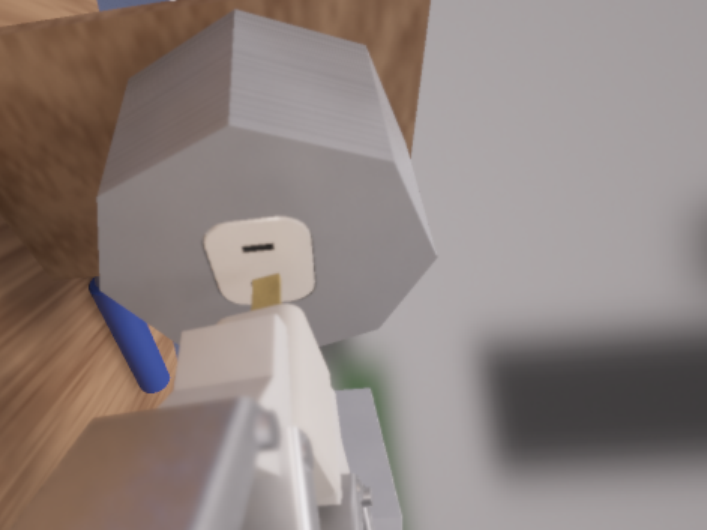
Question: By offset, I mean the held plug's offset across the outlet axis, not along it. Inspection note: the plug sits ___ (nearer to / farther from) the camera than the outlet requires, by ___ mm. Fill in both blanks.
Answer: Farther from, 5.9 mm
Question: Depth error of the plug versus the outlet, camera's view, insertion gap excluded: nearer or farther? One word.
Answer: farther
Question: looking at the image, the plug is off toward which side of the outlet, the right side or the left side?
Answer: the right side
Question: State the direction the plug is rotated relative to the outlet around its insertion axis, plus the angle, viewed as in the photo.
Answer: counterclockwise, 11.7°
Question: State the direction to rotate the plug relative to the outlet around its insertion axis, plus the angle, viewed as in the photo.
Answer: clockwise, 11.7°
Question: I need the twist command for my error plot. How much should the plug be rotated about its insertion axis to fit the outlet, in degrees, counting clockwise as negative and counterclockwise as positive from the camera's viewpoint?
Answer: -11.7°
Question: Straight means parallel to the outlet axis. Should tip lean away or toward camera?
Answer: toward
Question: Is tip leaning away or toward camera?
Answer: away
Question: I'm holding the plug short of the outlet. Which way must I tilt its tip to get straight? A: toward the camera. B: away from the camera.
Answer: A
